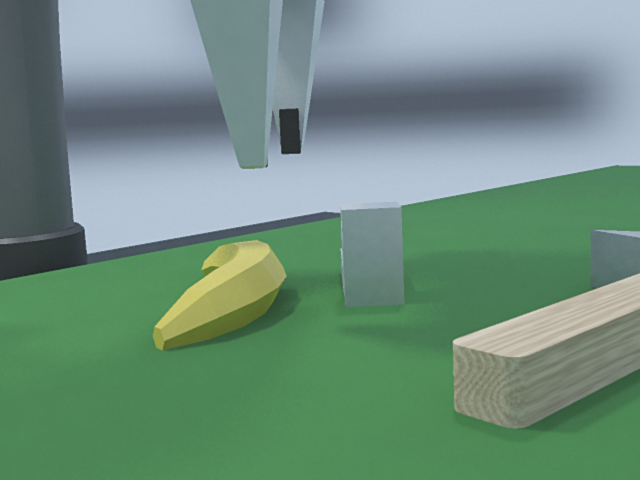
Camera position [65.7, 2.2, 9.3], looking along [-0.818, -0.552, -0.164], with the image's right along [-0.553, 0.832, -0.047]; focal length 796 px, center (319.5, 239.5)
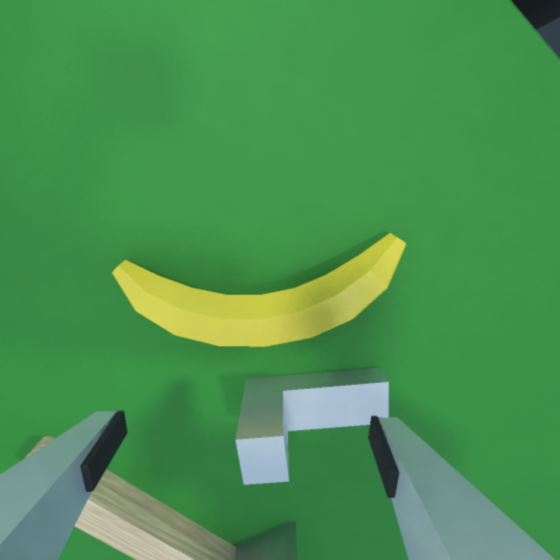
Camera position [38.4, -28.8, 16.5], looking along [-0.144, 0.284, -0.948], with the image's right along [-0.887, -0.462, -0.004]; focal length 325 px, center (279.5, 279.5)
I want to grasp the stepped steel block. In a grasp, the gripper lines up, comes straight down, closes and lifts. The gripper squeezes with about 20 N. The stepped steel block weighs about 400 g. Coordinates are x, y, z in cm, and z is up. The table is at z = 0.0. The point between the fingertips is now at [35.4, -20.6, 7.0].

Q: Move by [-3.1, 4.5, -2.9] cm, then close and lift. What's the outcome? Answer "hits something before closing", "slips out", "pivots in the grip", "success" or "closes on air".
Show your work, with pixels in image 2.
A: Open fingertips: [182, 466] and [358, 469]
Their height above the table: 4.1 cm
Way in: clear.
The fingers overlap it by 0.5 cm from their tips.
Width at the pads: 2.2 cm
Once gripped, the pads press on it head-on.
Weight: about 400 g
Center of mass: [297, 413], 2.2 cm horizontally from the middle of where it's gripped
The pads can hold that.
Answer: success

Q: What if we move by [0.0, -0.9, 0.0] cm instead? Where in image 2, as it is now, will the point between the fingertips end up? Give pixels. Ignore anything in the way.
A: [259, 404]

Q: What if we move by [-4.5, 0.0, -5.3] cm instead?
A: [332, 382]

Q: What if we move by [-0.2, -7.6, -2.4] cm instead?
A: [349, 230]

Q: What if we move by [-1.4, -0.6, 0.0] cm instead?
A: [289, 425]

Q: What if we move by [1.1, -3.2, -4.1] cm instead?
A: [265, 295]

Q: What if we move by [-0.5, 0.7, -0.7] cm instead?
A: [252, 428]

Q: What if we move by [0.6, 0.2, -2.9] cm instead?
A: [240, 373]
